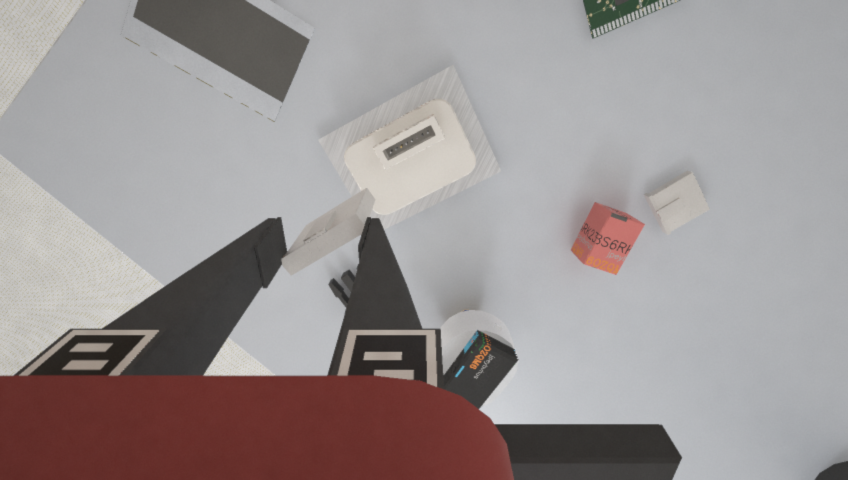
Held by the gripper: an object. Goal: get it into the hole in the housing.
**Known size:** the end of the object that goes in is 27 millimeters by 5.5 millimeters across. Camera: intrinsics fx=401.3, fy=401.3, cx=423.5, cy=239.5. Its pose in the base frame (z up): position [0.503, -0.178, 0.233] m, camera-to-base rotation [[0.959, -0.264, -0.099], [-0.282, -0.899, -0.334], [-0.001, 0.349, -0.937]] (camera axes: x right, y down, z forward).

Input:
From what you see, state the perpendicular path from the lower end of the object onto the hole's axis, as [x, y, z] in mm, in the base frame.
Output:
[25.6, 9.2, 0.0]
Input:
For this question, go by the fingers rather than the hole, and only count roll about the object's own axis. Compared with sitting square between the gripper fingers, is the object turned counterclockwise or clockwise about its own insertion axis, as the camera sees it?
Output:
Counterclockwise
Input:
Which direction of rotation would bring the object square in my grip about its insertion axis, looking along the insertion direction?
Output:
Clockwise
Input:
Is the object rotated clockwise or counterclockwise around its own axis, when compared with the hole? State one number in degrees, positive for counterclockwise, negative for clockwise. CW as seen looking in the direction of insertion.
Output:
4.4
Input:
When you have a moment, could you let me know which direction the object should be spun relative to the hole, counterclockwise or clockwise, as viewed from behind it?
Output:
Clockwise
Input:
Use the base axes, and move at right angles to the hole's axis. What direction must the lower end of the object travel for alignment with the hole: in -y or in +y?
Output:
+y
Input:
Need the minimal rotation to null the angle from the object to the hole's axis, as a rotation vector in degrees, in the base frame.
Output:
[-4, 2, 0]
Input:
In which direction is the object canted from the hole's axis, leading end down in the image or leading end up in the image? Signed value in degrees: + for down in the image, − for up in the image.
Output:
-4.5
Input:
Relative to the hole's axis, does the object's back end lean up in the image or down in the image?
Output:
Down
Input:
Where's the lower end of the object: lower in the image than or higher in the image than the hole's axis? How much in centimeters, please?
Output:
1.60 cm lower
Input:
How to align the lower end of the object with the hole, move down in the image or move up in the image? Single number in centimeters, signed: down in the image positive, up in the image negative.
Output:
-1.60
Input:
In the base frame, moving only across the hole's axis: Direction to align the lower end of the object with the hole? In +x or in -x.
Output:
+x
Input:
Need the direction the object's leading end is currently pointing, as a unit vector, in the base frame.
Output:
[0.03, 0.07, -1.00]
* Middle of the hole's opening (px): (408, 143)
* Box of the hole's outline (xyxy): [382, 124, 436, 161]
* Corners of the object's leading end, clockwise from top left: (305, 225), (367, 187), (376, 200), (314, 237)
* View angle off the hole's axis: 7.2°
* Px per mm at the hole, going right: 2.0
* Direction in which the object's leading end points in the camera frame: [0.01, -0.42, 0.91]
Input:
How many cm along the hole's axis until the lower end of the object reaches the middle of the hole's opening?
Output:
Can't tell exactly when looking along the axis: roughly 6.00 to 8.20 cm. A look from the side would settle it.
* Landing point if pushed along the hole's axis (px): (366, 175)
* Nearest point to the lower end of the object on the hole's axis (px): (401, 167)
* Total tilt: 4.5°
